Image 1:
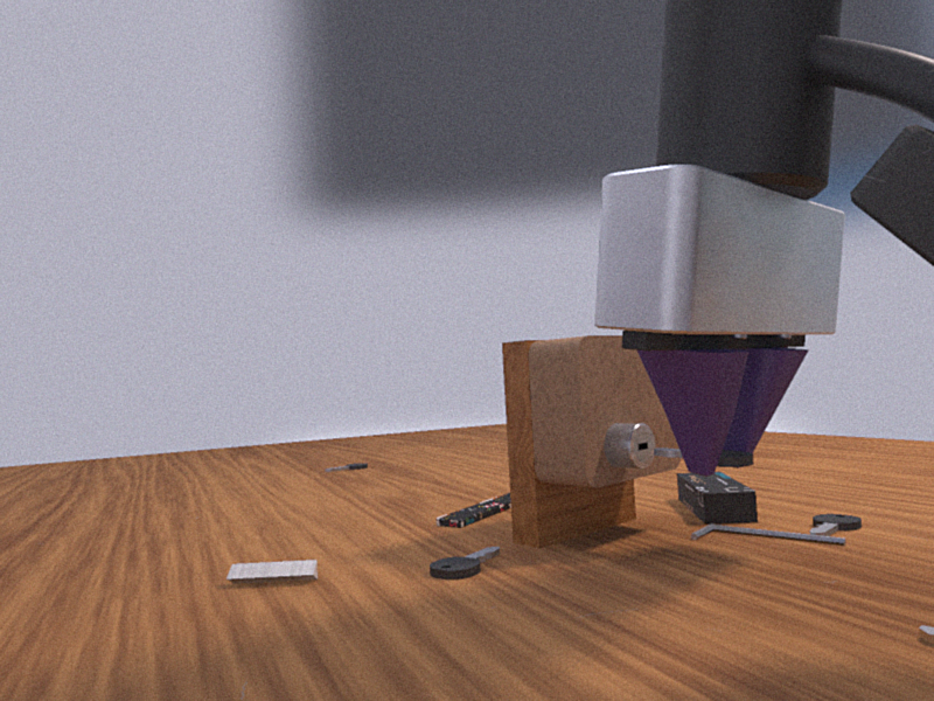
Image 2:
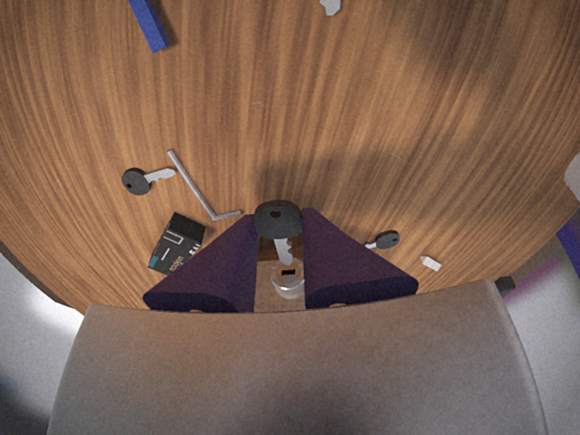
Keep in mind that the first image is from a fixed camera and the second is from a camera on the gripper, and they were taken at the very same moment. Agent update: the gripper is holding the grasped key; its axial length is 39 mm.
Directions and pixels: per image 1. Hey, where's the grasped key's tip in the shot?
(655, 451)
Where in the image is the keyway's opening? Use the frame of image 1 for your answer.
(643, 446)
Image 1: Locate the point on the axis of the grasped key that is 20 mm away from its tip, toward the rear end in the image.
(701, 456)
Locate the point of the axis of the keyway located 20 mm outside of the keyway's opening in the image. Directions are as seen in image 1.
(687, 448)
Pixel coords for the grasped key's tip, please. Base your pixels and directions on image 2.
(288, 262)
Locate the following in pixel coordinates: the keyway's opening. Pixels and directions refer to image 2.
(288, 272)
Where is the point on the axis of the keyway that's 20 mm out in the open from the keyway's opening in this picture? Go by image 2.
(281, 250)
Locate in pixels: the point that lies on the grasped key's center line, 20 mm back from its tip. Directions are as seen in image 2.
(281, 236)
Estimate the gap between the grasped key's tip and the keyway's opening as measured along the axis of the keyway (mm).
6.3
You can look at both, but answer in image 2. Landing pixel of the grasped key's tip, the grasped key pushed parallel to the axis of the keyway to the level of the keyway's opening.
(290, 269)
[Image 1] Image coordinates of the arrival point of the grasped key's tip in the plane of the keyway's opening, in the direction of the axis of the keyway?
(642, 450)
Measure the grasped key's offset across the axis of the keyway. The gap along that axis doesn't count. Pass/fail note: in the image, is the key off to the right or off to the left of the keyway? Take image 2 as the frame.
Off to the right
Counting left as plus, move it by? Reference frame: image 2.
1.3 mm
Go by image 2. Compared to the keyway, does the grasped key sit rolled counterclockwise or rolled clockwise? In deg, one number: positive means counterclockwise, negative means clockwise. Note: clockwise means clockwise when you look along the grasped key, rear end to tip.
0
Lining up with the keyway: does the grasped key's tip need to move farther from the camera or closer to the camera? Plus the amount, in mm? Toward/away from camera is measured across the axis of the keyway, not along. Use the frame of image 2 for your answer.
1.5 mm closer
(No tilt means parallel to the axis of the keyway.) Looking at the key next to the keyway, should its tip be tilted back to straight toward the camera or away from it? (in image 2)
Its tip should be tilted back away from the camera.
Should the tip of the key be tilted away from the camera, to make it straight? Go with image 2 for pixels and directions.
Yes
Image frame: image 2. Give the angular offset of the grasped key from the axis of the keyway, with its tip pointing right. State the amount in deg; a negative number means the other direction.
-1
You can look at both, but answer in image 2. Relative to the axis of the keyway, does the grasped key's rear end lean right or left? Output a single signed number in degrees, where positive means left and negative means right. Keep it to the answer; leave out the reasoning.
-1
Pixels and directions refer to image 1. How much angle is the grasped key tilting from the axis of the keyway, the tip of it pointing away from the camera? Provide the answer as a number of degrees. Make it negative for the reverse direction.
0
